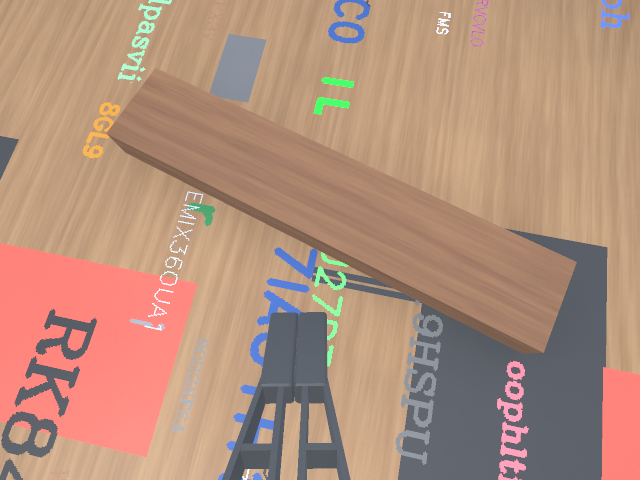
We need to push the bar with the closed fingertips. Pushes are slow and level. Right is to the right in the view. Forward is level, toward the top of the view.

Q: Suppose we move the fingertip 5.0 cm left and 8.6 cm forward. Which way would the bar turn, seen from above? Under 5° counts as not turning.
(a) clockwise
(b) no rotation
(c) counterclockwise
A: a

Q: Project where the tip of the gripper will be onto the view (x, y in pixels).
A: (176, 102)

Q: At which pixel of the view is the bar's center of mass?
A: (327, 201)

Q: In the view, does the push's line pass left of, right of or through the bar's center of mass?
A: Left of it

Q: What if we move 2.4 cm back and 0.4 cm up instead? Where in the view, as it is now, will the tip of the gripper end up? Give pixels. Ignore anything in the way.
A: (297, 399)

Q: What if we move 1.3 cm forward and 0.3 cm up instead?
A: (299, 280)

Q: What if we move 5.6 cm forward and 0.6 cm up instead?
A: (300, 161)
